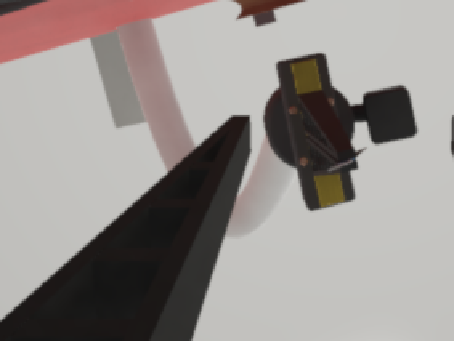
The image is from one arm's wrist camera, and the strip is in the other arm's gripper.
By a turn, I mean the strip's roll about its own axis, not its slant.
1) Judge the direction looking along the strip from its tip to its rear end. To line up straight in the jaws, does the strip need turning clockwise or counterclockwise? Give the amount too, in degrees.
12.2° clockwise

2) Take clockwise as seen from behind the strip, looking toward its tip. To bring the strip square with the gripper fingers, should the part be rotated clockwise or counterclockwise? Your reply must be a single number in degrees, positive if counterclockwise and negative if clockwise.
12.2
